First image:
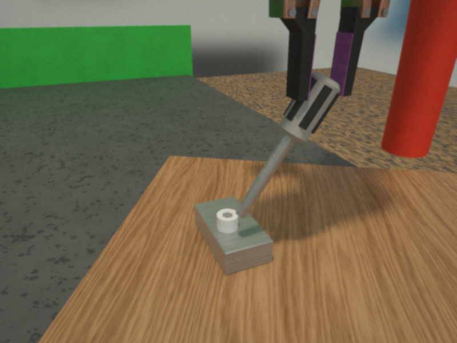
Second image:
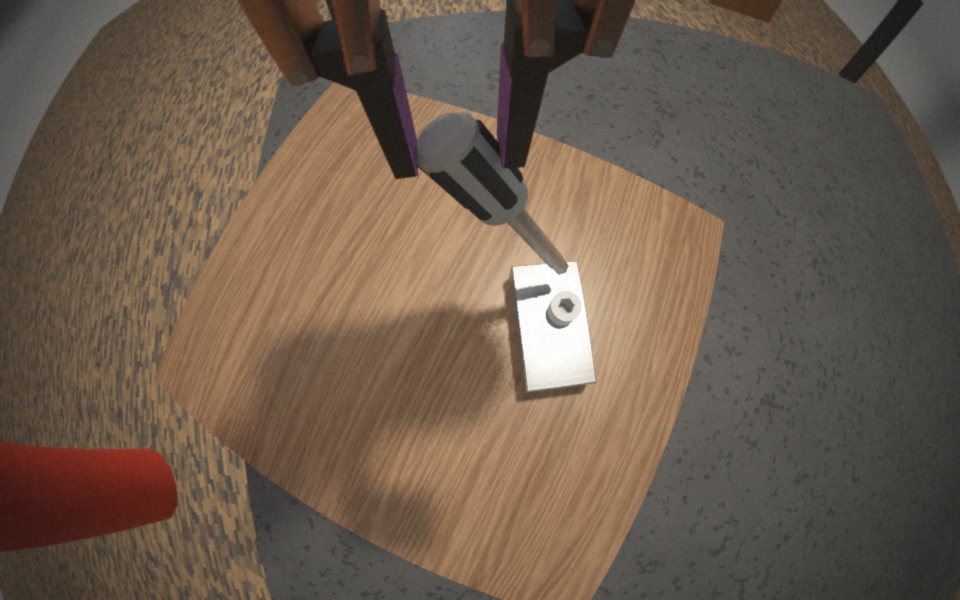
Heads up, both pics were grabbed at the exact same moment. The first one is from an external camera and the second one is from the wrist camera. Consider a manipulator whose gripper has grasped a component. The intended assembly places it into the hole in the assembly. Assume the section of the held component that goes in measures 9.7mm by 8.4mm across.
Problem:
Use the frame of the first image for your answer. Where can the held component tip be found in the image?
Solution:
[239, 214]
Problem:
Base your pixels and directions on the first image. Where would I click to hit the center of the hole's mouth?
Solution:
[227, 214]
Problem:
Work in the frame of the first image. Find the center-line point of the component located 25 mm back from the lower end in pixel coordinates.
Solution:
[255, 189]
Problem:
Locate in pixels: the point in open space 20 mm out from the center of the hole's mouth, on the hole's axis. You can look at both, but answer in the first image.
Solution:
[227, 194]
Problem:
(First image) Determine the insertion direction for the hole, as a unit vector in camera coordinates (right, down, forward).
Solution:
[-0.01, 0.89, 0.46]
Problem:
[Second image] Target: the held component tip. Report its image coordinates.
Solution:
[561, 268]
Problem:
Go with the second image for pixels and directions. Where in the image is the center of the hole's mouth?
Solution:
[566, 305]
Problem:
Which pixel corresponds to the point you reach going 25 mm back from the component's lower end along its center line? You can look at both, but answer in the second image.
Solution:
[546, 250]
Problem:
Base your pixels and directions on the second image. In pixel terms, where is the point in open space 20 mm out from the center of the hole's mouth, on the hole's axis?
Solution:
[574, 296]
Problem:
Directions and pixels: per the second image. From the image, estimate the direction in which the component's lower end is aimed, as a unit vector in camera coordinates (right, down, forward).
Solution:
[0.49, 0.27, 0.83]
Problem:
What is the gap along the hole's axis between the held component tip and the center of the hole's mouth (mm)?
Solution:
11.2
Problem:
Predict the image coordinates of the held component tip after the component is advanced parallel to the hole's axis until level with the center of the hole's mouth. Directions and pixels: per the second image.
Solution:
[557, 274]
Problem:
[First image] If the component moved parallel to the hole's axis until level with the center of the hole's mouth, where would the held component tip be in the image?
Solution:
[239, 226]
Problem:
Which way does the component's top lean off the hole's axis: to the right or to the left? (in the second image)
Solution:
left
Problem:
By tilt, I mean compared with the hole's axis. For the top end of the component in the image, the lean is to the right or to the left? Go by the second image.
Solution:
left
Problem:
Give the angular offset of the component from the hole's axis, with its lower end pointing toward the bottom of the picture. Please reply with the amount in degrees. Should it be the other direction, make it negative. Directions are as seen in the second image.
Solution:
3
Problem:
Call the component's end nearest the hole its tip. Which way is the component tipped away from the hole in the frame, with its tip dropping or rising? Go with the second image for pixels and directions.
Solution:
dropping
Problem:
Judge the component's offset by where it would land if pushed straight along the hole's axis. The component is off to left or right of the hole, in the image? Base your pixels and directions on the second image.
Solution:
Left
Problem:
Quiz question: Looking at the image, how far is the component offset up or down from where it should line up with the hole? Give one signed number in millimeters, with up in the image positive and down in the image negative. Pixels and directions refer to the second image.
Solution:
+19.2 mm
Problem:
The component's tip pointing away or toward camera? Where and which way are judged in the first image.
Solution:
toward
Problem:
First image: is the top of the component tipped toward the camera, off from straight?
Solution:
no
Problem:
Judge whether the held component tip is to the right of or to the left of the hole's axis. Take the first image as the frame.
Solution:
right
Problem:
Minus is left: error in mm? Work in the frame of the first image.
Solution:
10.3 mm
